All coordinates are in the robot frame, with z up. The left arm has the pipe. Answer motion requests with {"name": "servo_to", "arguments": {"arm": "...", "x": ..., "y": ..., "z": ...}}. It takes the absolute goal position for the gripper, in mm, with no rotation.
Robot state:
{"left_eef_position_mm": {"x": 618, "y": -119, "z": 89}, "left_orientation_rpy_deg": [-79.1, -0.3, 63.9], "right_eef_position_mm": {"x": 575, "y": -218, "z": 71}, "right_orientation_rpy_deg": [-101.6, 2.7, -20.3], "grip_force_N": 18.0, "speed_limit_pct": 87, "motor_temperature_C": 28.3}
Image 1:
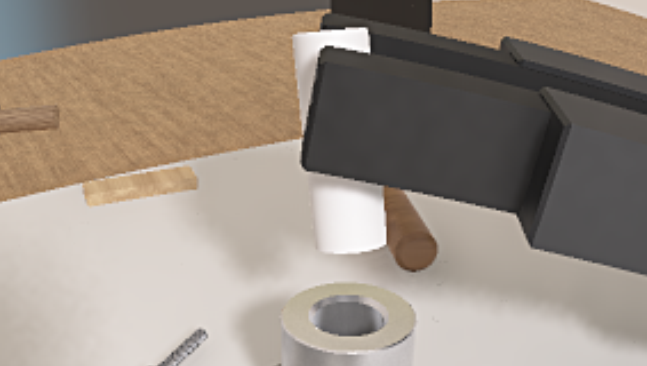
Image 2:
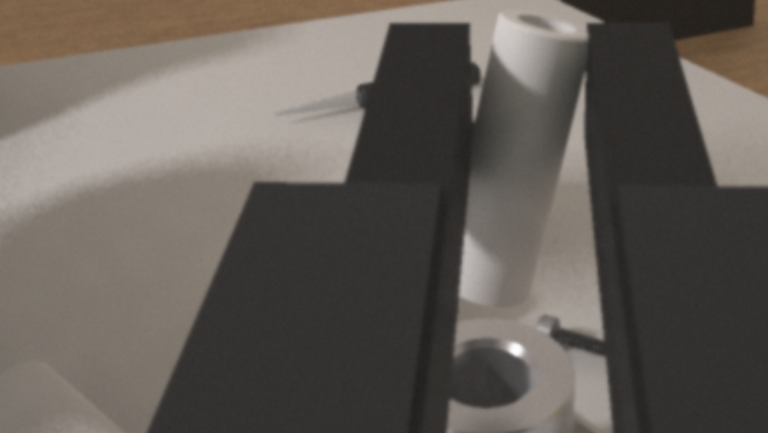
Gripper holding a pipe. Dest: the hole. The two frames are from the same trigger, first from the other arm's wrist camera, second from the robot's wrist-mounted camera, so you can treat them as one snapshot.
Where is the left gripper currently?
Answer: {"x": 618, "y": -119, "z": 89}
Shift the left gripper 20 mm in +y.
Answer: {"name": "servo_to", "arguments": {"arm": "left", "x": 618, "y": -99, "z": 89}}
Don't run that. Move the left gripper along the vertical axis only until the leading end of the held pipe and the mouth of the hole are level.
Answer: {"name": "servo_to", "arguments": {"arm": "left", "x": 618, "y": -119, "z": 70}}
